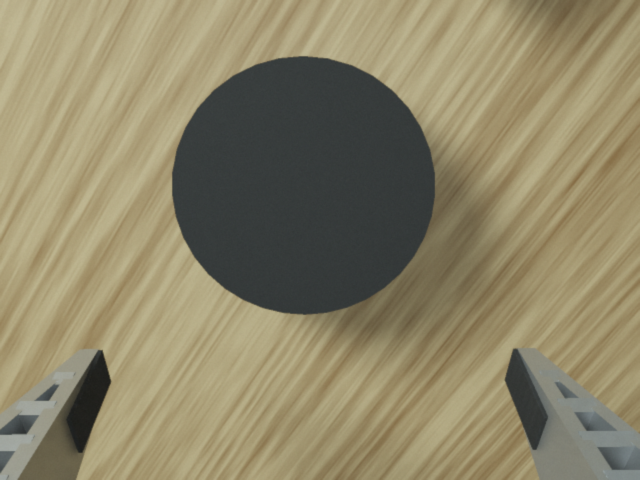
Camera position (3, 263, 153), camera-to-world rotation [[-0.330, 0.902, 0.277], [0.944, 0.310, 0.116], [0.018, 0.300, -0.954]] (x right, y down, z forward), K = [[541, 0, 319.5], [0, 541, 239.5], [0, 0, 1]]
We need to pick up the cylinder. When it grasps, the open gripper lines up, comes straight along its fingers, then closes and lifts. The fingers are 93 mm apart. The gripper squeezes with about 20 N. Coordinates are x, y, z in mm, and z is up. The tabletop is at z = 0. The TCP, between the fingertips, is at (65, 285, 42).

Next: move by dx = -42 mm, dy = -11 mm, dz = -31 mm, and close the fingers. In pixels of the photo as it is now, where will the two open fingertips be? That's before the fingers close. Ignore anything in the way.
(142, 158) and (496, 159)

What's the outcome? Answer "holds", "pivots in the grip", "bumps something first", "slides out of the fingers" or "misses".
holds

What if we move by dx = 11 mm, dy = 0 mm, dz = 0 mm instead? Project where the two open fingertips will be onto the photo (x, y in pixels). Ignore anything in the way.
(96, 405) and (488, 403)

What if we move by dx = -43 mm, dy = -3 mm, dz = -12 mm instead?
(153, 175) and (557, 176)
